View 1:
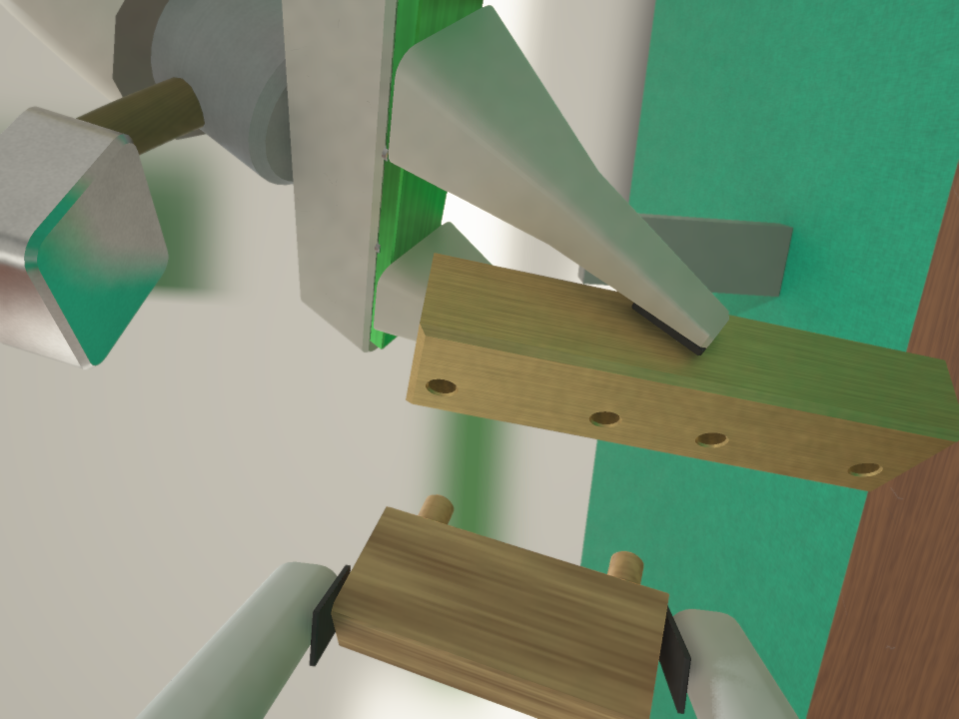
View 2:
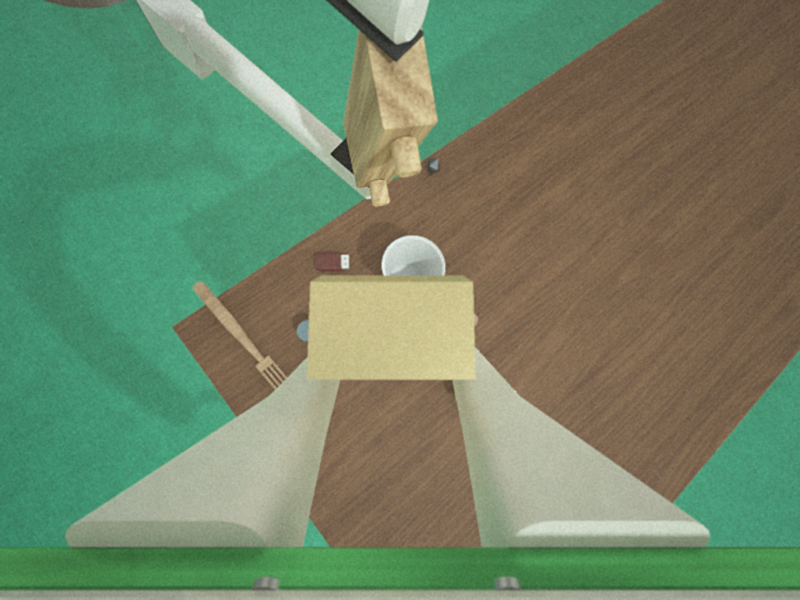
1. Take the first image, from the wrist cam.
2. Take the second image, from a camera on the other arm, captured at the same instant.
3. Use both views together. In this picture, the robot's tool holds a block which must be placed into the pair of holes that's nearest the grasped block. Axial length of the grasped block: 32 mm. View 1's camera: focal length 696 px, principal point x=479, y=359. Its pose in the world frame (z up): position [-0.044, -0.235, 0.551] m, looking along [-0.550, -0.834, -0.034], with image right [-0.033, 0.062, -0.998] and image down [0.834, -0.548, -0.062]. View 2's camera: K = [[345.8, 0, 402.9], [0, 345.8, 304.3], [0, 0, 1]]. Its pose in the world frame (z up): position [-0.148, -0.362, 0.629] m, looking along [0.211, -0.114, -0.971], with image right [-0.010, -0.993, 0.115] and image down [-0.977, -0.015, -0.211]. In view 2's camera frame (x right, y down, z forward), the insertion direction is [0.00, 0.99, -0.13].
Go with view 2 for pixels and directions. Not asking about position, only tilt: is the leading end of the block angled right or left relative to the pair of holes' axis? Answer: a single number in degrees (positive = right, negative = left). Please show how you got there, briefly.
Leading end at x=392, y=192
30 mm back along its center line: x=372, y=87
If it were straight, that would be at x=393, y=101
The difference has a component of 19.1 px left
At about 3.31 px/mm, that's 19.1 / 3.31 = 5.8 mm
Its rear end leans asin(5.8 / 30) = 11° that way, so its leading end points right
=> +11
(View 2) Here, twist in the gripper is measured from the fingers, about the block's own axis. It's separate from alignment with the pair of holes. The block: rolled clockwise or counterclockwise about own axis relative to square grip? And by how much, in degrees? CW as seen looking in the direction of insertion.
Counterclockwise, 1 degree
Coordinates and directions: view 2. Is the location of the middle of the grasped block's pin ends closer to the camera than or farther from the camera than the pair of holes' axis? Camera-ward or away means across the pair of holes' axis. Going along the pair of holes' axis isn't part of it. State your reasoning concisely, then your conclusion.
View 2: leading end at x=392, y=192, pair of holes at x=411, y=294
View 1: leading end at x=531, y=530, pair of holes at x=524, y=404
Let g be the gap along the axis, d the offset away from view 2's camera, and s the offset to the right in view 2
s ≈ -5.4 mm
In view 2 it looks 31.1 mm out along the axis: 0.99 g - 0.16 d = 31.1
In view 1 it looks 3.8 mm across the axis (right is positive): 0.98 d - 0.18 s = 3.8
Solving: g = 31.9 mm, d = 2.9 mm
=> Farther
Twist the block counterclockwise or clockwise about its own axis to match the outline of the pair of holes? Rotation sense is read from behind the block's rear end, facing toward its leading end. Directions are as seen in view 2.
Clockwise
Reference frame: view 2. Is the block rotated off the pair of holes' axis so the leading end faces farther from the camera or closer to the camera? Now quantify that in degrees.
Farther, 15 degrees
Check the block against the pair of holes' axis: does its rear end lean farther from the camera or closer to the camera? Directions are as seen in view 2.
Closer
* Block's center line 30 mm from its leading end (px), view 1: x=482, y=670
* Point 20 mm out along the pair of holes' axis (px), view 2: x=411, y=226
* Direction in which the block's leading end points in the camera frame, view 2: [0.19, 0.97, 0.14]
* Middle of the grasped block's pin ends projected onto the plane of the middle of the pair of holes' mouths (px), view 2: x=392, y=296
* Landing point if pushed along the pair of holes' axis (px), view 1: x=542, y=395
